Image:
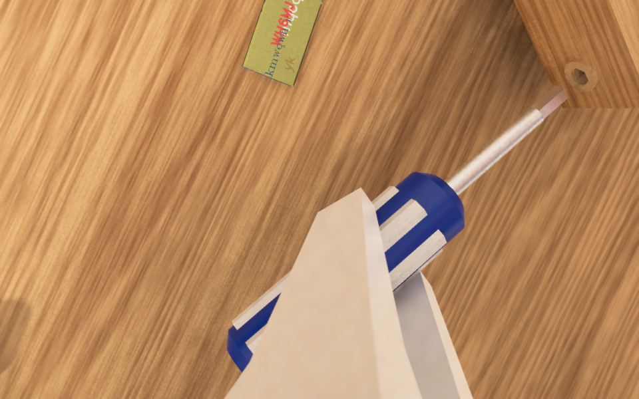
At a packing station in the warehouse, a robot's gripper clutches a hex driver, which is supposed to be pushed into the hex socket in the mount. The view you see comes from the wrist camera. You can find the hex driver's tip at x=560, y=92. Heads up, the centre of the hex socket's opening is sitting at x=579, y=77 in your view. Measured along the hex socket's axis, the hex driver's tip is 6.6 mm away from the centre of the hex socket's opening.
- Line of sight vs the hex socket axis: 53 degrees
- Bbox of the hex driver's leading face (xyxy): [552, 84, 568, 100]
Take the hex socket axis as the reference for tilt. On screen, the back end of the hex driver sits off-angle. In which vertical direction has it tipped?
Down
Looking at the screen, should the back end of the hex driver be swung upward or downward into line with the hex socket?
upward
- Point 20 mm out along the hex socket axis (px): x=526, y=119
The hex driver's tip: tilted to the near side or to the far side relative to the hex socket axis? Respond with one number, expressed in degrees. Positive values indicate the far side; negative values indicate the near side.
-1
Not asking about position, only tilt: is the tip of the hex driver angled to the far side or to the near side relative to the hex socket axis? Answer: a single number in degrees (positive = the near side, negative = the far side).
1
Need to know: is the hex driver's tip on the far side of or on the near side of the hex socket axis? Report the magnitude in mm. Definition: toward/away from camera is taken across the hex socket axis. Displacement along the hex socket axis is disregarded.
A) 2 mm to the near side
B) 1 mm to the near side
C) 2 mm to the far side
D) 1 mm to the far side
D
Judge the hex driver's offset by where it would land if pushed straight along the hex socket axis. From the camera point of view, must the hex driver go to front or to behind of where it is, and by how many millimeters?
To front, 1 mm
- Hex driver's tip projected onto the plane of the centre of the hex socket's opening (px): x=578, y=78
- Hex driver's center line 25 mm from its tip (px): x=495, y=149
